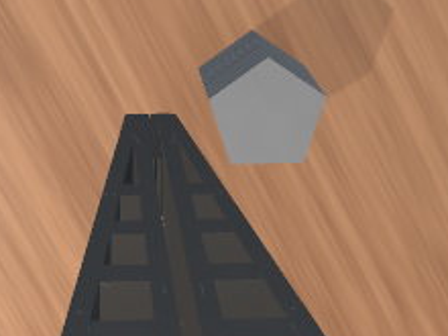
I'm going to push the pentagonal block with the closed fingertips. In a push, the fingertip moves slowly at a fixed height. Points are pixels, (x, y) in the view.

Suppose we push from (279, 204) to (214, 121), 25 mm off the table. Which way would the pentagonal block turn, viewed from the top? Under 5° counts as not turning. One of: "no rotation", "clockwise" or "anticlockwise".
clockwise
